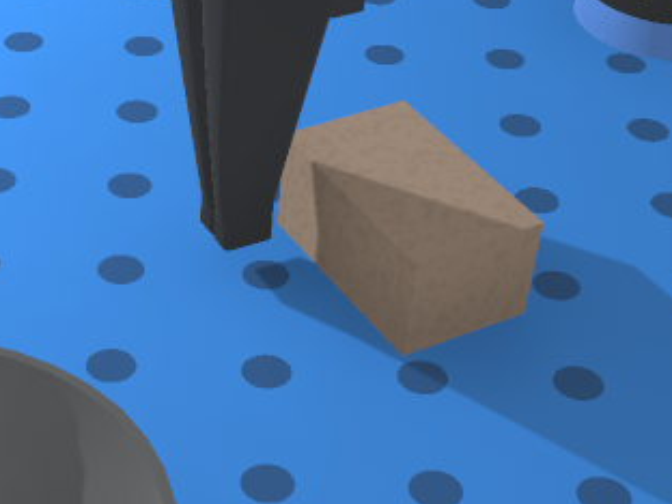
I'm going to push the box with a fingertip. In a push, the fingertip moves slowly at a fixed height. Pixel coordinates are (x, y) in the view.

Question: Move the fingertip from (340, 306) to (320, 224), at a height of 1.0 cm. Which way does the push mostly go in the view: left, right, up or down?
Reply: up

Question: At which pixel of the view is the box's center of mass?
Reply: (403, 222)

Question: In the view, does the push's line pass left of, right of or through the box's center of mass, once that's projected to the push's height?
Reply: Left of it

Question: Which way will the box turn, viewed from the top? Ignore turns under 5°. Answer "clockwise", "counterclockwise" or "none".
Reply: clockwise
